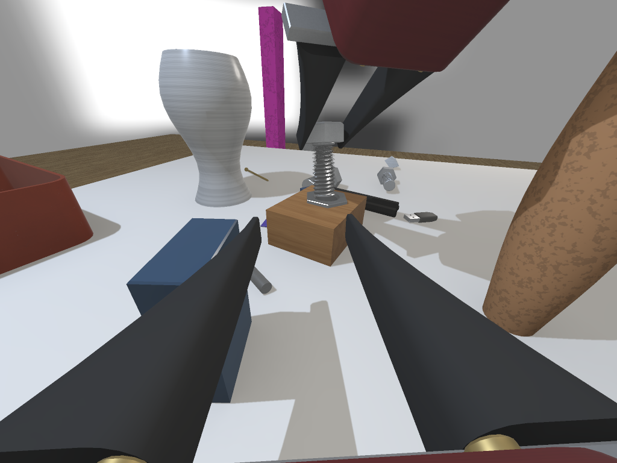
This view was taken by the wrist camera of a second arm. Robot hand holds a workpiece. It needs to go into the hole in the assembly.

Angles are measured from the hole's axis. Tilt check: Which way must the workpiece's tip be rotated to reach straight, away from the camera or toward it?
The tip must be rotated 10° away from the camera.
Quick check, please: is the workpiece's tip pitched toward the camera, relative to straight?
Yes
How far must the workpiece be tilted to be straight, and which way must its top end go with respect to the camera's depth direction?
10 degrees, top end toward the camera
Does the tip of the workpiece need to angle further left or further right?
Further left
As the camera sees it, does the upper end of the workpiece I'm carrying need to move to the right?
Yes
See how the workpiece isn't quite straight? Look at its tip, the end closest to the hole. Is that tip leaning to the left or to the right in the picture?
Right
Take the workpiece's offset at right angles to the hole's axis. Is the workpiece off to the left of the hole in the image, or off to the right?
It's off to the left.
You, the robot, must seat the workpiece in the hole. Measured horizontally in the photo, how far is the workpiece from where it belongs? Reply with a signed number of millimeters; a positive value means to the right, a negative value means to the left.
-2.1 mm
